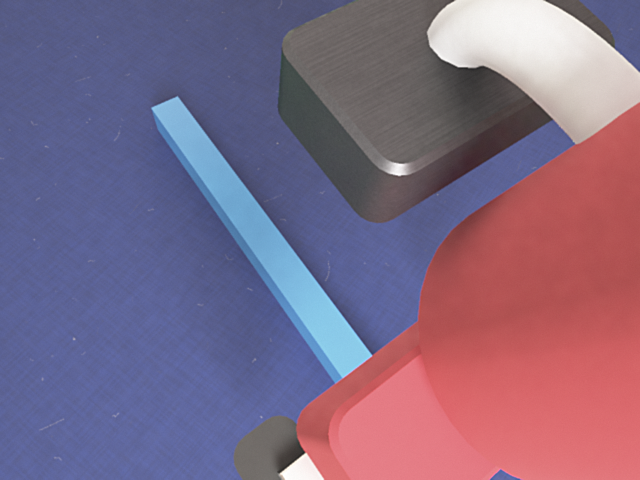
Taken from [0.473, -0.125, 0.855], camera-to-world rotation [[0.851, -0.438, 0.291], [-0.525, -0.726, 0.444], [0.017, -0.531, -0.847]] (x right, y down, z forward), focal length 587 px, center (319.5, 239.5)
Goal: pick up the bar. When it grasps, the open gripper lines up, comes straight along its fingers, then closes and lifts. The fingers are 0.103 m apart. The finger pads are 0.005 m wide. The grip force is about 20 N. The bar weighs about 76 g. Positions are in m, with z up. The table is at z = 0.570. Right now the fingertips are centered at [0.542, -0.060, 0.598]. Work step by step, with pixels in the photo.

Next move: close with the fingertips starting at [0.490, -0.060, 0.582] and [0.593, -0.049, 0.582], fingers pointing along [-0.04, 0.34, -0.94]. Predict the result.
Open fingertips: [267, 439] and [433, 313]
Their height above the table: 0.012 m
Way in: clear.
The fingers overlap it by 0.008 m from their tips.
Width at the pads: 0.018 m
Once gripped, the pads press on it head-on.
Weight: about 76 g
Center of mass: [266, 249]
The pads can hold that.
Answer: It's held firmly, and lifts cleanly.
